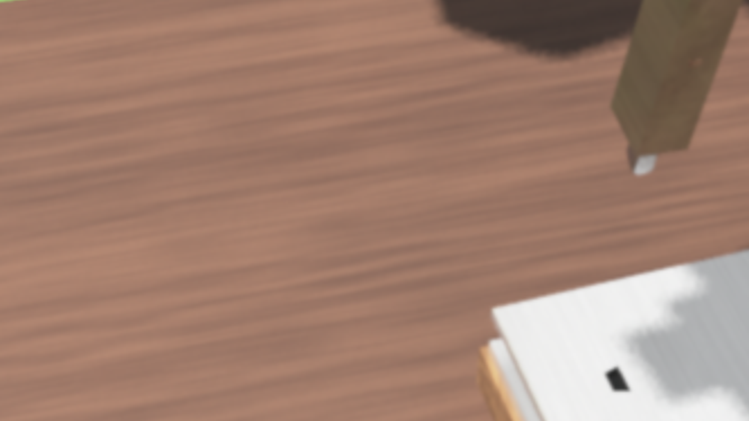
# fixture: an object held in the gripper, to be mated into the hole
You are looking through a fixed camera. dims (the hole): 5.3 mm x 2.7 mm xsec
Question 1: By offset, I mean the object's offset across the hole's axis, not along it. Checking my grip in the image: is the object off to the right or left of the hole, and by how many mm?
Left, 2.8 mm

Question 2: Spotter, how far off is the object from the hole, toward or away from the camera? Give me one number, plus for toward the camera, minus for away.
-6.2 mm

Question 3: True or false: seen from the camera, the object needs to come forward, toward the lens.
True

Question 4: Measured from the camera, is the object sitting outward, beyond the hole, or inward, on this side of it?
Outward

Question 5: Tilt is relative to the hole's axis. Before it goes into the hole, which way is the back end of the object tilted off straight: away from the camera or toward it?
The back end is tilted 2.6° toward the camera.

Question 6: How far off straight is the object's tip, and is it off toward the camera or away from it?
2.6°, away from the camera

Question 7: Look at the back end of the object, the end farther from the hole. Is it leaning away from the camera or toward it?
Toward it

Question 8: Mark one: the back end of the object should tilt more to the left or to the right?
left

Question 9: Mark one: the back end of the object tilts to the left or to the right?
right

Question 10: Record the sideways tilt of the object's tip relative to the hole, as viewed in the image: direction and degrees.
Left, 6.3°
